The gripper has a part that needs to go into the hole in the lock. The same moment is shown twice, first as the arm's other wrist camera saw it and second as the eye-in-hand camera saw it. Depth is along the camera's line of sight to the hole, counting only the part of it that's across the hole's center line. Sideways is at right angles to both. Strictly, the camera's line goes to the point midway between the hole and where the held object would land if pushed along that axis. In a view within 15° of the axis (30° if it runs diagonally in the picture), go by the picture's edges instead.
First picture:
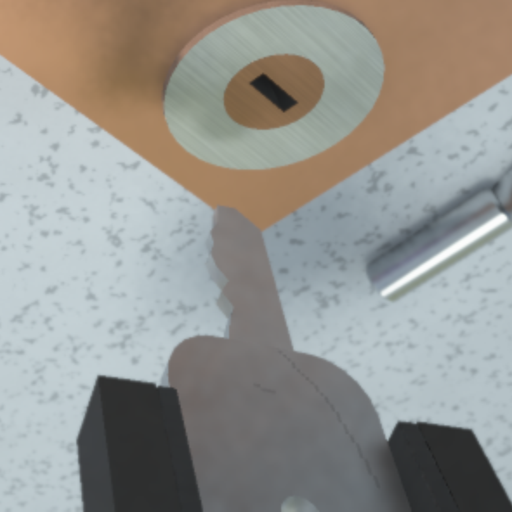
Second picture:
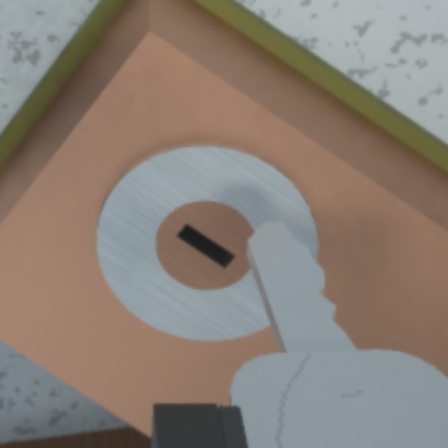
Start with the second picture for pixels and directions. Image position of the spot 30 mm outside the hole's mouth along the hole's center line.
(221, 418)
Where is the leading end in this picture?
(273, 229)
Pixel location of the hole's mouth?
(205, 245)
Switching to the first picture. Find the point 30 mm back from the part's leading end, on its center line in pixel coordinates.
(276, 439)
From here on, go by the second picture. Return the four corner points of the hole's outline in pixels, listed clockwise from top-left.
(186, 223), (236, 255), (225, 268), (175, 235)
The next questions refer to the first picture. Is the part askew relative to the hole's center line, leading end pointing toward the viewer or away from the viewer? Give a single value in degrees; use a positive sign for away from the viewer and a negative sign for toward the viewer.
8
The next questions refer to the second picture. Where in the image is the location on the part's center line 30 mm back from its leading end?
(358, 444)
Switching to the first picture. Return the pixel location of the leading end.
(223, 212)
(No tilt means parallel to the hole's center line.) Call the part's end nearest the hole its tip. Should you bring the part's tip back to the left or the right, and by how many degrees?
The left, 4°
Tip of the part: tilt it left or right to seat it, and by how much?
Left by 4°
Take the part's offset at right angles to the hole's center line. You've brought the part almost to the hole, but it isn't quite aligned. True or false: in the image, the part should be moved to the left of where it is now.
False
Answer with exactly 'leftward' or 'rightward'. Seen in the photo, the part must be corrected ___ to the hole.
rightward
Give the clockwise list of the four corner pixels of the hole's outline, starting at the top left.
(248, 82), (263, 72), (298, 102), (283, 112)
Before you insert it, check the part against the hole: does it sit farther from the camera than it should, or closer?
Farther
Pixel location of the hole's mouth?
(273, 92)
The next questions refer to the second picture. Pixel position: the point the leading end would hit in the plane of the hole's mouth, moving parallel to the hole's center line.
(262, 177)
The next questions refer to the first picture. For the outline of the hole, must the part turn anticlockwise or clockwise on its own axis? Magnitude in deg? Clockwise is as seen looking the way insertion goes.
Clockwise, 34°
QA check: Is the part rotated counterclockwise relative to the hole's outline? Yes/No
Yes
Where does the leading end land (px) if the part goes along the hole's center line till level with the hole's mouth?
(200, 144)
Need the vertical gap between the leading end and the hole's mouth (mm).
11.7 mm
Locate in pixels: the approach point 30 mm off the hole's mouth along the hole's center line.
(367, 289)
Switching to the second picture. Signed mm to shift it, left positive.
8.9 mm
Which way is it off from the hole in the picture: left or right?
Right
